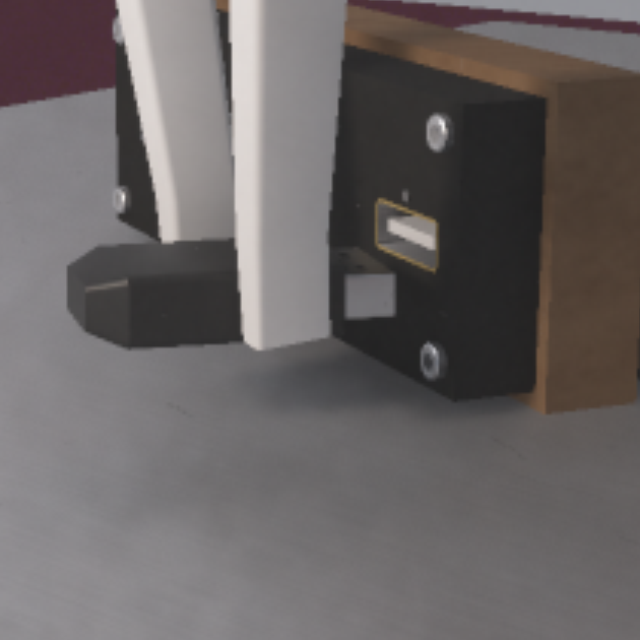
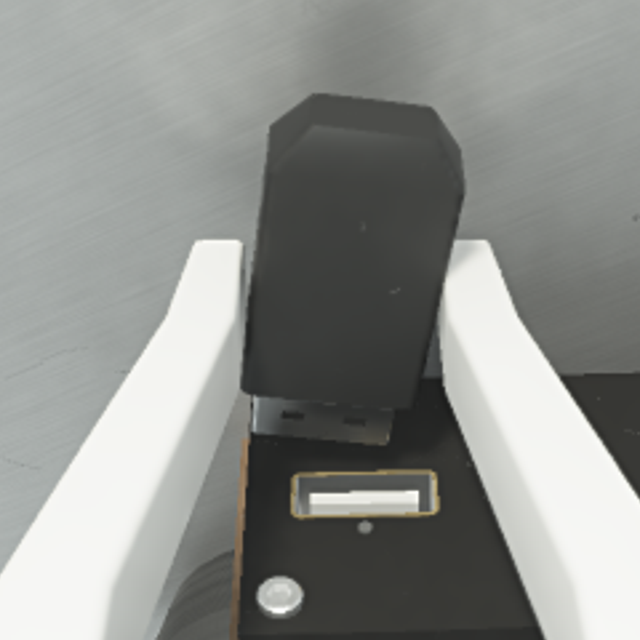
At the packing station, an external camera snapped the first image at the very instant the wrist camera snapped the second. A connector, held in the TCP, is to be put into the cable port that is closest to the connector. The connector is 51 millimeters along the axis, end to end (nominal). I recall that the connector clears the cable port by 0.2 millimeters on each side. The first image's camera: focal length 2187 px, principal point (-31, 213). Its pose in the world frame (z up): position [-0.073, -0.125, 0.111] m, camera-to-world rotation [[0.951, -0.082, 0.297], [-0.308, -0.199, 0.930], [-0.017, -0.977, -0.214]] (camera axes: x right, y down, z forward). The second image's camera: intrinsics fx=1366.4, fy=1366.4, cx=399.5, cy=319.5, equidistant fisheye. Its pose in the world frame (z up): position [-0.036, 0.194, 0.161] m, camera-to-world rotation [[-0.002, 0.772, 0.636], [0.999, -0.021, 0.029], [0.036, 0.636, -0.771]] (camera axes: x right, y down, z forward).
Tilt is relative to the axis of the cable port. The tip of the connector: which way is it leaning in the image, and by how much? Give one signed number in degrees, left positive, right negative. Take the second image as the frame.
9°

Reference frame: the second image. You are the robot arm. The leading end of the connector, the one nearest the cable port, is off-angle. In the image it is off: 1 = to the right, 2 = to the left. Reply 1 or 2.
2

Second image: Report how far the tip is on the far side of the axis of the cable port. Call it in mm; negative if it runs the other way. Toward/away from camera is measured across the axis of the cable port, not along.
6

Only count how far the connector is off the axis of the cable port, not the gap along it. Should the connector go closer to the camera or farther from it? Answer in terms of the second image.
Closer
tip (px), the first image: (376, 281)
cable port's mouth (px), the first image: (406, 234)
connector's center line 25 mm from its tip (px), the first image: (229, 289)
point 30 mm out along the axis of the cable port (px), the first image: (243, 249)
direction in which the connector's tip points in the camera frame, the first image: [0.99, -0.05, 0.14]
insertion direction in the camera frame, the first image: [0.95, -0.08, 0.30]
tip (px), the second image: (320, 422)
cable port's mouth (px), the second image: (364, 494)
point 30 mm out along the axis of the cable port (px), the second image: (360, 332)
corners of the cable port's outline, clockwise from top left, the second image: (295, 476), (432, 473), (435, 512), (294, 515)
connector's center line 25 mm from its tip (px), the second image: (344, 283)
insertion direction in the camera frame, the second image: [0.00, 0.77, 0.64]
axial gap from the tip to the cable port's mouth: 9 mm
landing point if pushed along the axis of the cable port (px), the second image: (322, 465)
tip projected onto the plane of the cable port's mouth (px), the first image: (423, 276)

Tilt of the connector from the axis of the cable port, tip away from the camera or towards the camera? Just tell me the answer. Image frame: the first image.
towards

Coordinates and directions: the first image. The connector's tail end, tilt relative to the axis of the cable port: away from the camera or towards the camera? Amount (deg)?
9 degrees away

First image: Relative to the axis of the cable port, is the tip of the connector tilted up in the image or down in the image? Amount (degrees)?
2 degrees down

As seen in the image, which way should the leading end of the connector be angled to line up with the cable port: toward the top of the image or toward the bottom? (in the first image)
top
